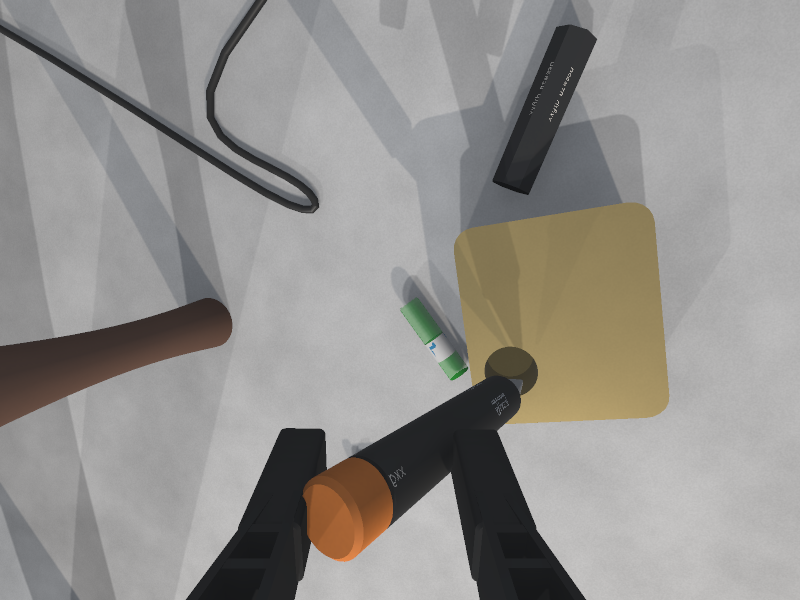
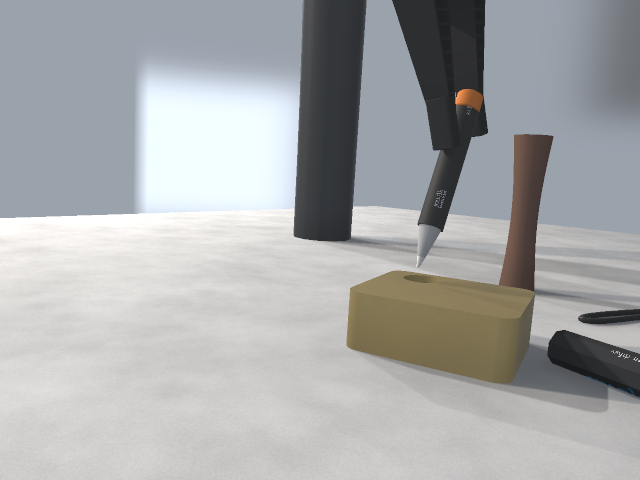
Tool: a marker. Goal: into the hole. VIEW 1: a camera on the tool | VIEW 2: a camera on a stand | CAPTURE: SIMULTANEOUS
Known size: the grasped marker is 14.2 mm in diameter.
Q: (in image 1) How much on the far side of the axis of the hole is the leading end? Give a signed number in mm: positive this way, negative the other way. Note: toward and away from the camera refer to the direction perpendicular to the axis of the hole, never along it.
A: +1.7
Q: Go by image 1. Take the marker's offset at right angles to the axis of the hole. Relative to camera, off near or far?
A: Far
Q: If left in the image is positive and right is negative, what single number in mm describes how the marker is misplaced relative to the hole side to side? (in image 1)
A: -3.4 mm
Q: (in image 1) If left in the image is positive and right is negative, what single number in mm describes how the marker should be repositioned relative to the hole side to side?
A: +3.4 mm
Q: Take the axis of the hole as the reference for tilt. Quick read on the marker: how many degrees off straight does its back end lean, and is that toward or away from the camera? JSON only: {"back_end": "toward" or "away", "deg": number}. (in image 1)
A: {"back_end": "toward", "deg": 6}
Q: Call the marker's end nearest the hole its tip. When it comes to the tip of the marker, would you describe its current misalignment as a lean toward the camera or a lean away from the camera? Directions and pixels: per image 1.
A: Away
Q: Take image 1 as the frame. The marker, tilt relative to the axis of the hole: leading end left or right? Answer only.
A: Right
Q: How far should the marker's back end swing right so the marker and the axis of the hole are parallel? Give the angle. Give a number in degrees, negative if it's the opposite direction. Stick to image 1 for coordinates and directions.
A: +20
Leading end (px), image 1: (521, 381)
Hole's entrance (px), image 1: (510, 371)
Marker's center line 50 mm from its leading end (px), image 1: (461, 424)
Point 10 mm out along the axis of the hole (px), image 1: (511, 380)
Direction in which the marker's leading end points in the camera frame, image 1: [0.56, -0.07, 0.83]
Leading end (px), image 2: (417, 267)
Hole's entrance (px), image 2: (421, 278)
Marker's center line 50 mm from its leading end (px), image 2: (444, 180)
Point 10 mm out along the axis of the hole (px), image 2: (423, 260)
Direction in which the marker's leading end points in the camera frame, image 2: [-0.31, 0.94, -0.12]
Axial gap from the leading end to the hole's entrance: 6.7 mm
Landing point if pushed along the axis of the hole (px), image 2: (416, 279)
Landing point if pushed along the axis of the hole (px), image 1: (520, 375)
